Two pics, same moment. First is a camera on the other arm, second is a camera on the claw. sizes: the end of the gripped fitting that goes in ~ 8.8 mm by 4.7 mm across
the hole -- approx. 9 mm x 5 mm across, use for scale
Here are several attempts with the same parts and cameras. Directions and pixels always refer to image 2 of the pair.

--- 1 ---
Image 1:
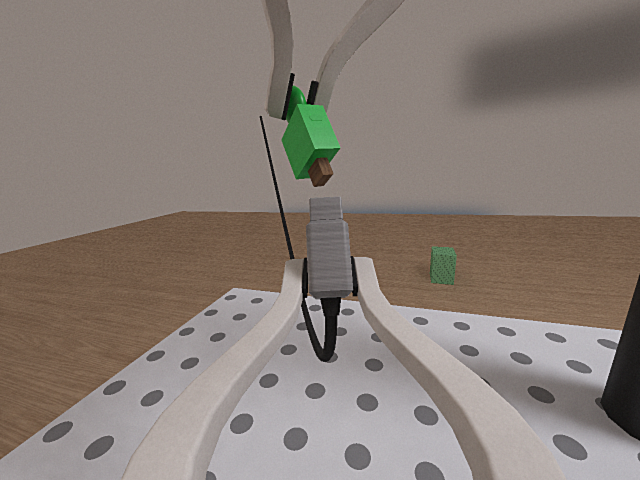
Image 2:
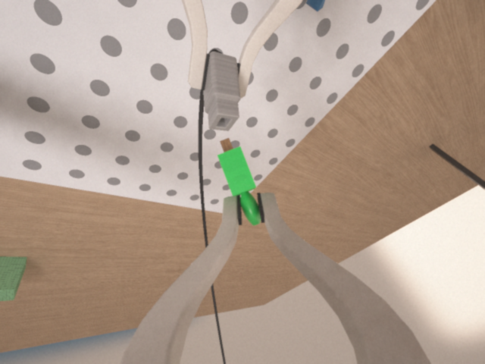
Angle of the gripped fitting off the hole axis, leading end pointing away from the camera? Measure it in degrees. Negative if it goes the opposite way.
-6
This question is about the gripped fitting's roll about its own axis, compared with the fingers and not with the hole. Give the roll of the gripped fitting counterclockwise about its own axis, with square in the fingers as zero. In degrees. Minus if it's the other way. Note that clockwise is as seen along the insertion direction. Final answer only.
-1
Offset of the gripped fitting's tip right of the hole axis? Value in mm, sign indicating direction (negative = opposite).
0.0
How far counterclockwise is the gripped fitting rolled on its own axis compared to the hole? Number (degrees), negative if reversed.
26
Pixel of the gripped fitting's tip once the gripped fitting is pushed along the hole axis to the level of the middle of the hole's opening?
(223, 123)

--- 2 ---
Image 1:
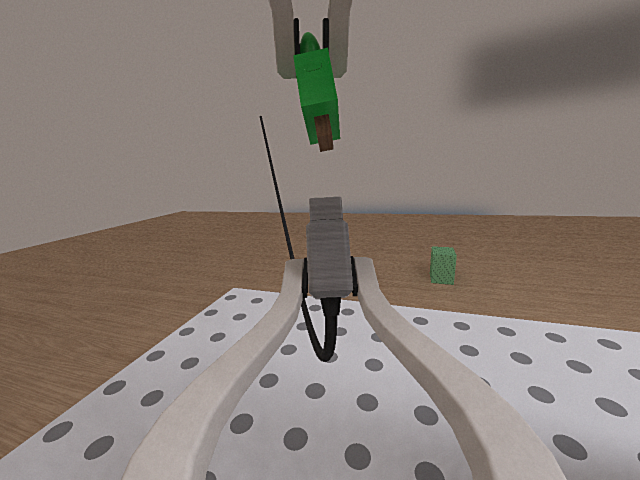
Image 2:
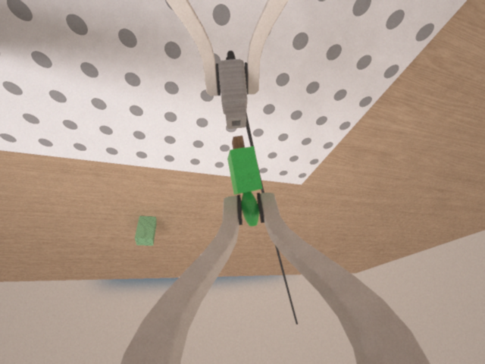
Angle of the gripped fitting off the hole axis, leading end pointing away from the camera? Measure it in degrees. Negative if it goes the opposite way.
-1
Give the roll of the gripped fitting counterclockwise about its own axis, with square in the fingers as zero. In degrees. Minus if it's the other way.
-9
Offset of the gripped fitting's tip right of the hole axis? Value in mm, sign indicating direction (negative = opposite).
-0.4
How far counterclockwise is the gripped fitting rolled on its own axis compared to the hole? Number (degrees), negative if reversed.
-6
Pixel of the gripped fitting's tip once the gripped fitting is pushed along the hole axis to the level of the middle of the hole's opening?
(234, 110)

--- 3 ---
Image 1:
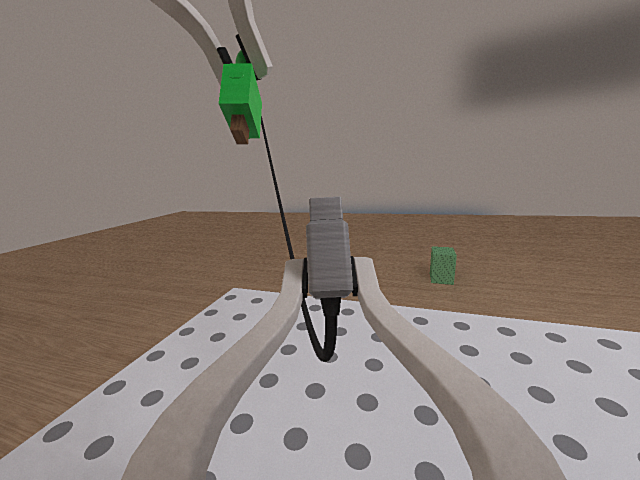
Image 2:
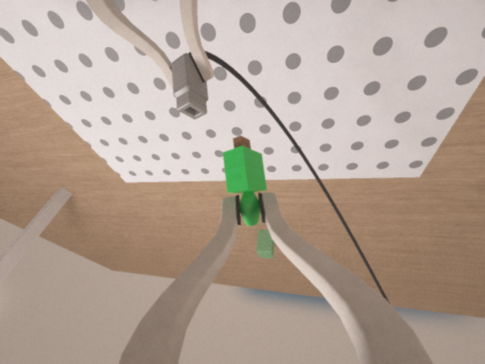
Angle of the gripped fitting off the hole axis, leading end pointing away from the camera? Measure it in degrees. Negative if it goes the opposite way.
-5
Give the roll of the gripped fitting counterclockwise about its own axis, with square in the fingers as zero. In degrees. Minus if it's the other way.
29
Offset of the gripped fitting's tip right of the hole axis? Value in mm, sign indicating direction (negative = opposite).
25.0
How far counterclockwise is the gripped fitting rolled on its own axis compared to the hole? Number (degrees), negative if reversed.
0
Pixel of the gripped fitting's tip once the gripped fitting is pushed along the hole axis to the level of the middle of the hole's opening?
(234, 87)
